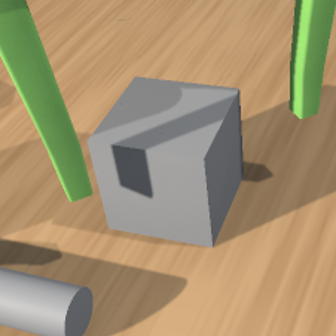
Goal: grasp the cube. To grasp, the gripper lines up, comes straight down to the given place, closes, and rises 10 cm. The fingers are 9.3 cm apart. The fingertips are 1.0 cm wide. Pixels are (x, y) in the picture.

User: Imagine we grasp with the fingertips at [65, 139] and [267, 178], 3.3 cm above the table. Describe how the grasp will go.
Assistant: It's held firmly, and lifts cleanly.
